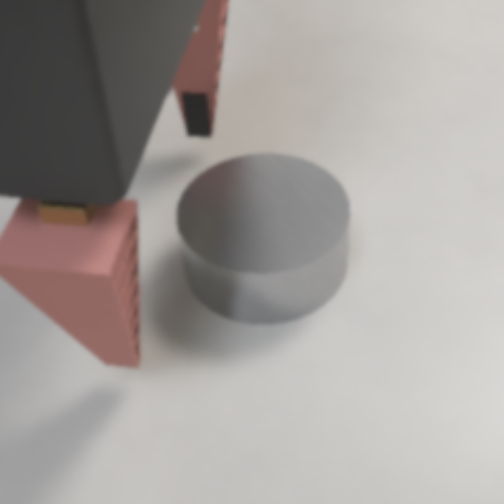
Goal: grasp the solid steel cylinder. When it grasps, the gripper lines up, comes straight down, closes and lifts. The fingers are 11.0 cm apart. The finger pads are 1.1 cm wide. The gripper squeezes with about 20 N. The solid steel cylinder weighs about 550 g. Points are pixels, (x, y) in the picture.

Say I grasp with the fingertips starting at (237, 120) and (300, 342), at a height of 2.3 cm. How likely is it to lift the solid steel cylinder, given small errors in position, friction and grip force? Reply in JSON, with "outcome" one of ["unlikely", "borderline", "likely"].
{"outcome": "borderline"}
